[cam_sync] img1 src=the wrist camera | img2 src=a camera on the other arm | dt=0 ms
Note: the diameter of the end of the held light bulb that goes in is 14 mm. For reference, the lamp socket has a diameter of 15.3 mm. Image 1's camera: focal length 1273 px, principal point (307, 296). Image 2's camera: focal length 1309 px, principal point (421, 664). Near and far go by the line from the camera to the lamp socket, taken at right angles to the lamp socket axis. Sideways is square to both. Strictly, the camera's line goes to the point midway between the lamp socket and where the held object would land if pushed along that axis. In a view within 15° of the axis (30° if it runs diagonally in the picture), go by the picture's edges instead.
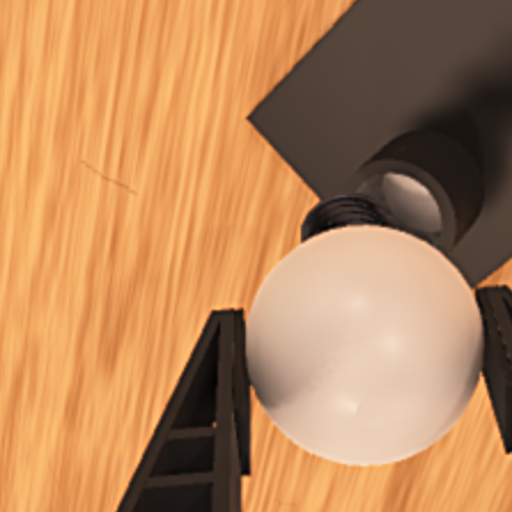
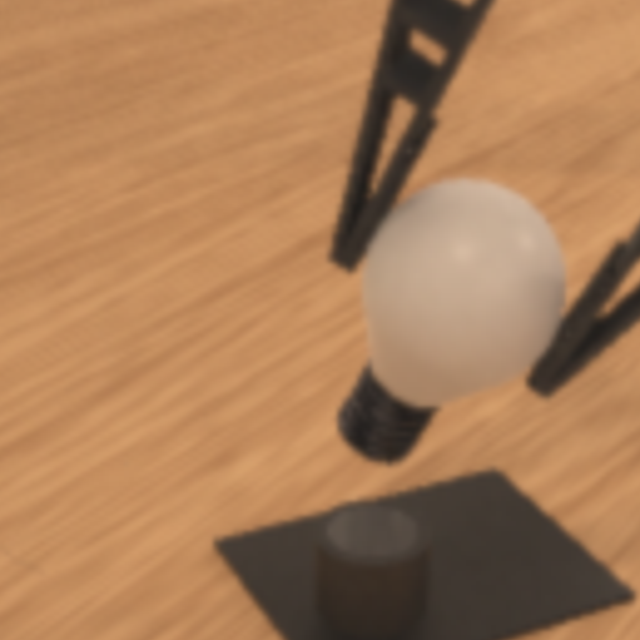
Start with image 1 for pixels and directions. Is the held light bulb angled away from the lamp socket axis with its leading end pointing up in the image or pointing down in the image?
Up
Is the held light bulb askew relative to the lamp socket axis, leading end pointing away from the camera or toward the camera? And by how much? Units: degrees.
Away, 16°
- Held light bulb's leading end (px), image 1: (347, 232)
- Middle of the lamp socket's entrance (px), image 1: (395, 219)
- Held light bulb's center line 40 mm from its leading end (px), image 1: (369, 381)
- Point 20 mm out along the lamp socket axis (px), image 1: (347, 269)
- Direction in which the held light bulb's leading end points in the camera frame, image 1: [-0.04, -0.49, 0.87]
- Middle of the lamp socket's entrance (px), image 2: (372, 530)
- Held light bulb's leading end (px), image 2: (372, 435)
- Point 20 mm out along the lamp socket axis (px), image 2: (375, 425)
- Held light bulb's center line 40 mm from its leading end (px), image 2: (491, 243)
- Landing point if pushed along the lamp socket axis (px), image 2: (370, 517)
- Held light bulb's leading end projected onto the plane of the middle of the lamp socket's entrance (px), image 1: (385, 195)
